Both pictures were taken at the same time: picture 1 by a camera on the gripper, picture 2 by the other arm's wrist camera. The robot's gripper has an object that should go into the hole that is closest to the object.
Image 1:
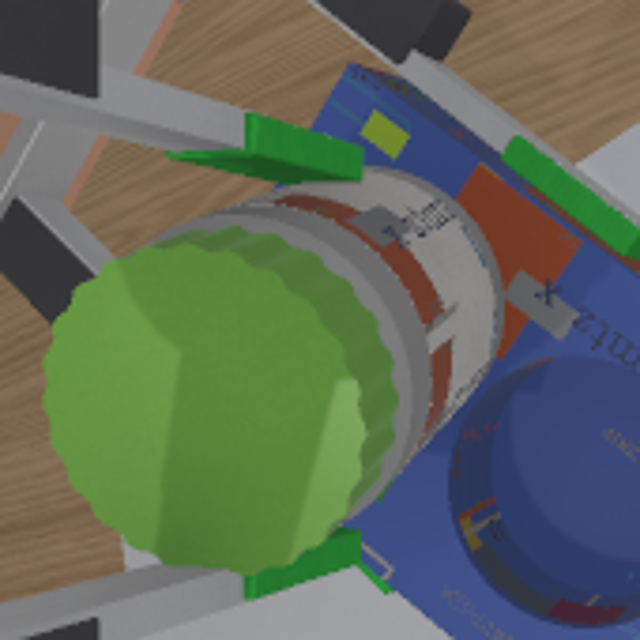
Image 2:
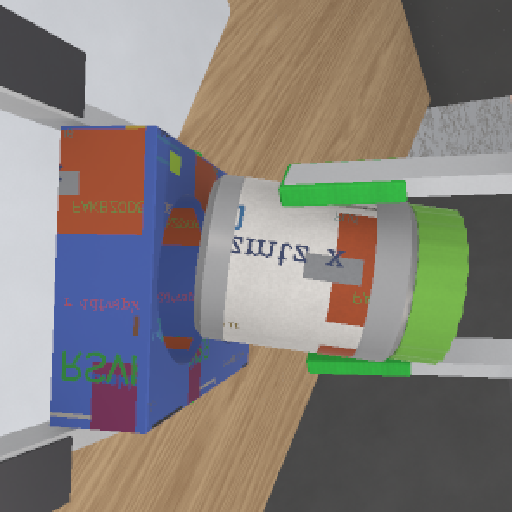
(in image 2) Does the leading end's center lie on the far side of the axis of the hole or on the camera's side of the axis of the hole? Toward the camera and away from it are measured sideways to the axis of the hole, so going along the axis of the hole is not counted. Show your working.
Image 2: leading end at (207, 255), hole at (188, 279)
Image 1: leading end at (378, 298), hole at (358, 320)
Let g be the gap along the axis, d the offset away from image 2's camera, and s the offset downward in image 2
s ≈ -6.6 mm
In image 2 it looks 4.8 mm out along the axis: 0.95 g + 0.31 d + 0.01 s = 4.8
In image 1 it looks -3.7 mm out along the axis: 0.44 g - 0.66 d + 0.61 s = -3.7
Solving: g = 4.3 mm, d = 2.4 mm
Answer: Far side

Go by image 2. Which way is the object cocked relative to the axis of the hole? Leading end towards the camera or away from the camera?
Towards

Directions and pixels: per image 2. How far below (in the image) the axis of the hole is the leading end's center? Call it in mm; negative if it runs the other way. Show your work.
Leading end at (207, 255), hole at (188, 279)
Gap along the axis ≈ 4.3 mm
Pushed straight in, it lands at (192, 254)
Its miss has a component of 24.4 px up in the image
Scale that way ≈ 3.7 px/mm
Offset = 24.4 / 3.7 = 6.6 mm
Answer: -6.6

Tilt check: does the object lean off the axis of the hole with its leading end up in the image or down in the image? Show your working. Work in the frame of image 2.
Leading end at (207, 255)
50 mm back along its center line: (390, 279)
If it were straight, that would be at (396, 260)
The difference has a component of 19.4 px down in the image
At about 3.8 px/mm, that's 19.4 / 3.8 = 5.1 mm
Its back end leans asin(5.1 / 50) = 6° that way, so its leading end points up in the image
Answer: Up

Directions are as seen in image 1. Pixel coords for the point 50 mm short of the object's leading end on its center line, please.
(249, 383)

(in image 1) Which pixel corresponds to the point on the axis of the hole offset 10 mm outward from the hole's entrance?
(331, 323)

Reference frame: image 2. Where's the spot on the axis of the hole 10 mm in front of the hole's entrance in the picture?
(224, 280)

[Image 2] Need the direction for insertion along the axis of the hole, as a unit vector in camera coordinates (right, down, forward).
[-0.98, -0.03, 0.18]

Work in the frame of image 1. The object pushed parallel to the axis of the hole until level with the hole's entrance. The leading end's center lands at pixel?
(389, 297)
